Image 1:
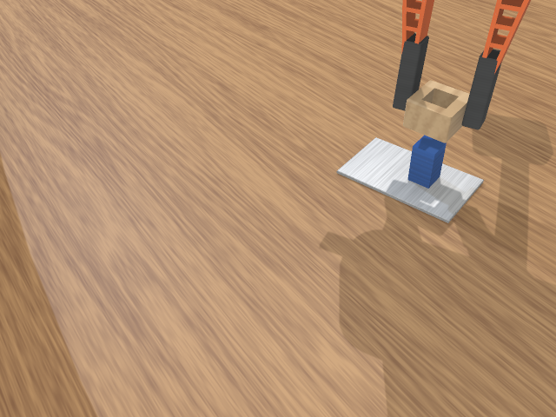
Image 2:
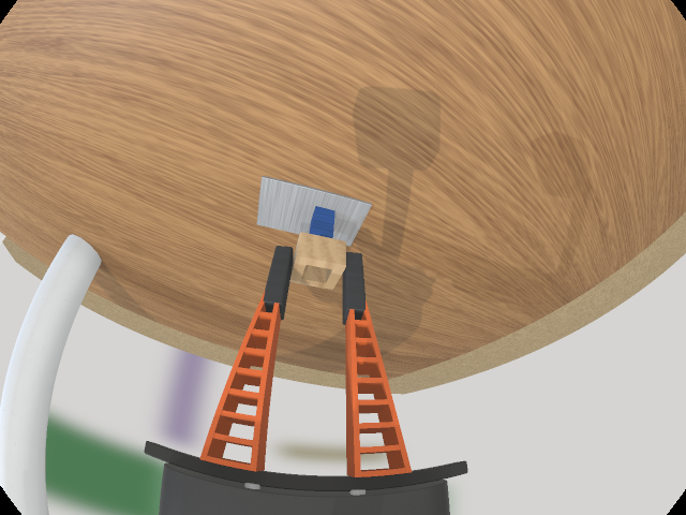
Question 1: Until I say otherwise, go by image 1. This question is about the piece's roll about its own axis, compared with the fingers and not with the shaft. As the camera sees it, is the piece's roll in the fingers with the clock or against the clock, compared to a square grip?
with the clock
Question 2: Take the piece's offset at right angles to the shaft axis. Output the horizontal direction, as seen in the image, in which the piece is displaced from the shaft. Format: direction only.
right
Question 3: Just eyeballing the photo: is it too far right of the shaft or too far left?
It's too far right.
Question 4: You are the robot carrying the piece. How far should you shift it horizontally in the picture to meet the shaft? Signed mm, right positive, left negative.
-1.0 mm
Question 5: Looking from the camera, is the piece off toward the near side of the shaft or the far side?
Far side
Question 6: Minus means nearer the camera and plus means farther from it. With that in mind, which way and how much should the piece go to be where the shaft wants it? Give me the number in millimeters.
-4.8 mm
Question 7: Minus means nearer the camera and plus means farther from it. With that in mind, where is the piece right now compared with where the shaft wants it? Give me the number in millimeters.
+4.8 mm
